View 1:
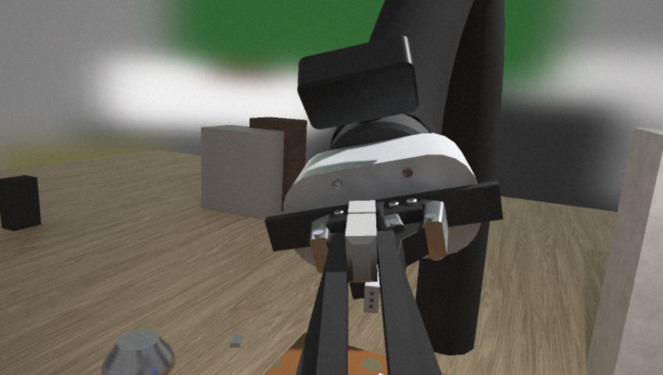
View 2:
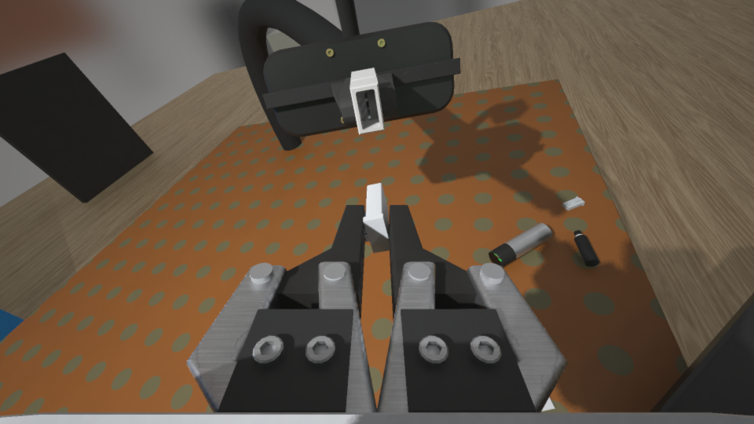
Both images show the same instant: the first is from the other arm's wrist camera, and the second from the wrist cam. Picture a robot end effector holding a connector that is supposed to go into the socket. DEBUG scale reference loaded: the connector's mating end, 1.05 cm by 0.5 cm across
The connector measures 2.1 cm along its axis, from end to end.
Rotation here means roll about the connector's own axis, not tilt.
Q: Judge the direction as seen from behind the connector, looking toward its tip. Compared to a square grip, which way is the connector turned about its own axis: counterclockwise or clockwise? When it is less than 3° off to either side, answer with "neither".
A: counterclockwise
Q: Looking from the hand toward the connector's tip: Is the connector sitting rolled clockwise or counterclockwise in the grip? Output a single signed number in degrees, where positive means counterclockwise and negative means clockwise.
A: 13.0
